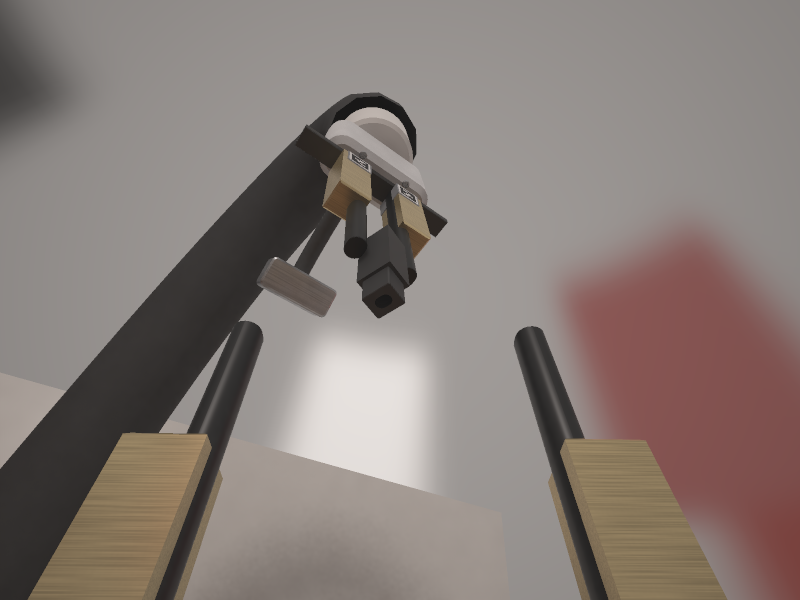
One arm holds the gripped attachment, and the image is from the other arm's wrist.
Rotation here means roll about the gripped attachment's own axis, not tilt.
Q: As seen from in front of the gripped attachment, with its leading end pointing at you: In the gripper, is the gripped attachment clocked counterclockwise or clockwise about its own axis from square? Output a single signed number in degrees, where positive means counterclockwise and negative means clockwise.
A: -20
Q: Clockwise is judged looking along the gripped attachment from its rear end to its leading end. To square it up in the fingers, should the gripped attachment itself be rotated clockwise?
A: yes
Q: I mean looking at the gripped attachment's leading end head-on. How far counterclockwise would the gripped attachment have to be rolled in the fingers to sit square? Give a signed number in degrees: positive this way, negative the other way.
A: 20
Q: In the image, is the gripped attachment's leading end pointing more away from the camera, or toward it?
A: toward
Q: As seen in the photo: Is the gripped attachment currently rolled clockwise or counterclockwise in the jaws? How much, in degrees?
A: 20° clockwise
